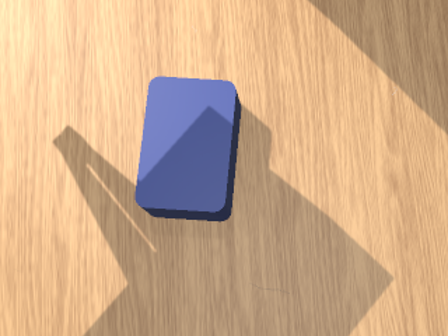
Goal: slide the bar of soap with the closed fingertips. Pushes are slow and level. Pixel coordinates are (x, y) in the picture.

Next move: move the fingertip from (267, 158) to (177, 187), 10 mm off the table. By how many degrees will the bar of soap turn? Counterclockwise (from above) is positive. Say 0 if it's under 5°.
-42
